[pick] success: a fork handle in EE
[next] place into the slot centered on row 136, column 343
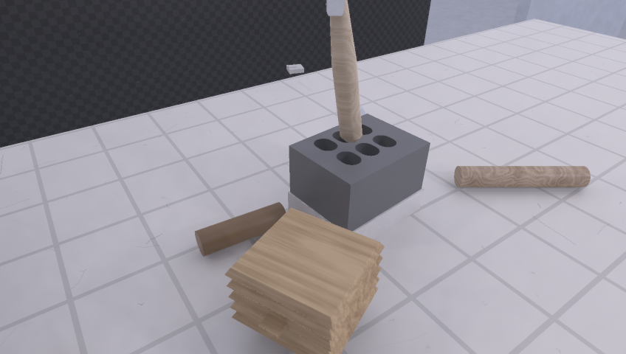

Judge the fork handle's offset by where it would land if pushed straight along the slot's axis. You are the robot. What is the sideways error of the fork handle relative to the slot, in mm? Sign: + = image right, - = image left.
+5 mm
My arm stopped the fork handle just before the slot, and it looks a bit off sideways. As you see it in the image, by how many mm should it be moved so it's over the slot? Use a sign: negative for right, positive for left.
+5 mm
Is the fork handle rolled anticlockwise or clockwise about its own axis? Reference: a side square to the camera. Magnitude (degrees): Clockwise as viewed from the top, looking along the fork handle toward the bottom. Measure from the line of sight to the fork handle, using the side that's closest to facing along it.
24.4° clockwise
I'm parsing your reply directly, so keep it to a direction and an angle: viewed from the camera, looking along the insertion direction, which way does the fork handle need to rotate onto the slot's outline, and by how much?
clockwise 23.7°
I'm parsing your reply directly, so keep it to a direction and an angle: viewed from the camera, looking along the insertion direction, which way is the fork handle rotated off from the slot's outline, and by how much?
counterclockwise 23.7°
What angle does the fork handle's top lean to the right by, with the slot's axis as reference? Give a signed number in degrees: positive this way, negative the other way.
-7.7
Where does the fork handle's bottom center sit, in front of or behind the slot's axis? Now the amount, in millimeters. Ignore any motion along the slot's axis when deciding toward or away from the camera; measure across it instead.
15 mm in front
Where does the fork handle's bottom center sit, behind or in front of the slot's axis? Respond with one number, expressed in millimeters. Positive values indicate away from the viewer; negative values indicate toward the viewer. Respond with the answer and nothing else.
-15
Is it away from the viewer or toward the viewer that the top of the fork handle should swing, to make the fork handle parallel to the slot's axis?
away
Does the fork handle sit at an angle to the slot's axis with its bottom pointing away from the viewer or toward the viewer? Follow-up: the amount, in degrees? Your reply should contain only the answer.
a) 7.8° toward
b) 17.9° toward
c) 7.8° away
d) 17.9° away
c
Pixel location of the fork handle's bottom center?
(351, 139)
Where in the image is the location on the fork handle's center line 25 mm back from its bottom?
(348, 107)
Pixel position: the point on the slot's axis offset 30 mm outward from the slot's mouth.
(346, 96)
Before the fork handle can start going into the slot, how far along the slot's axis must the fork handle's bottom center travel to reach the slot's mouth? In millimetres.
7 mm
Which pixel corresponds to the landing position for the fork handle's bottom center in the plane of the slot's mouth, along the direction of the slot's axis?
(350, 148)
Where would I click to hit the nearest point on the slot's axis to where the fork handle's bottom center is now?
(344, 128)
